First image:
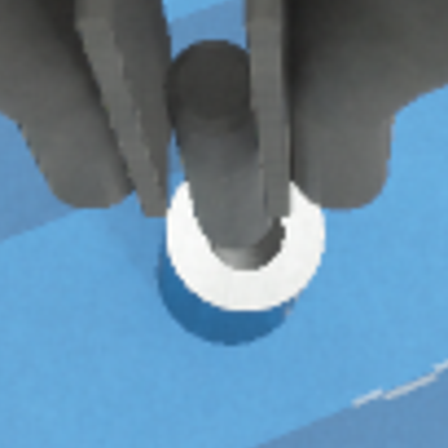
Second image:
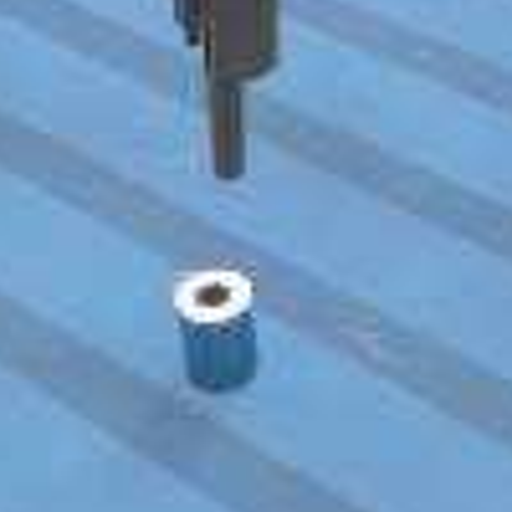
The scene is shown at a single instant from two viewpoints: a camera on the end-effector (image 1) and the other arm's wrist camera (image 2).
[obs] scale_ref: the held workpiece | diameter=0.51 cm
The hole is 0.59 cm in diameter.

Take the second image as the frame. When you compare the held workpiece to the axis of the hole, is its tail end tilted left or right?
Right
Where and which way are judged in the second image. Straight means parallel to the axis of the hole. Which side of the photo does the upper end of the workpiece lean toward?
The right.
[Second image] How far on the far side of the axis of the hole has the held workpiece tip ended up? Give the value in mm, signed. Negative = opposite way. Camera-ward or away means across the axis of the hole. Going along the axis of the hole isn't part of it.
-1.3
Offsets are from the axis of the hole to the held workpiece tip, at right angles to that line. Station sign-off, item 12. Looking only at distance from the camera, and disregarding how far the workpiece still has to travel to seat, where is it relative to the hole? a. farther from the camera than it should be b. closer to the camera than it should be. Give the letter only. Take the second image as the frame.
b
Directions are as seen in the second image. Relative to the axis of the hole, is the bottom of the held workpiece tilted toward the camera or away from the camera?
Away
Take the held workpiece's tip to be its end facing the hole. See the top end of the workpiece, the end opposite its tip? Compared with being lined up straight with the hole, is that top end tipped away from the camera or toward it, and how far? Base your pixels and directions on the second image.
Toward the camera, 6 degrees.
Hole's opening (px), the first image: [245, 232]
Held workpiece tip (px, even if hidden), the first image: [234, 212]
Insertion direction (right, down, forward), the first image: [-0.12, 0.24, 0.96]
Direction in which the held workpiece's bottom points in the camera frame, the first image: [0.00, 0.24, 0.97]
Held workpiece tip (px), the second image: [229, 172]
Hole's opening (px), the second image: [213, 295]
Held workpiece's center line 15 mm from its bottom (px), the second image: [225, 97]
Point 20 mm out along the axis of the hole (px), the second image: [201, 197]
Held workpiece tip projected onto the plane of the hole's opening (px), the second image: [243, 296]
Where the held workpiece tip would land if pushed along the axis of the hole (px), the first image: [208, 284]
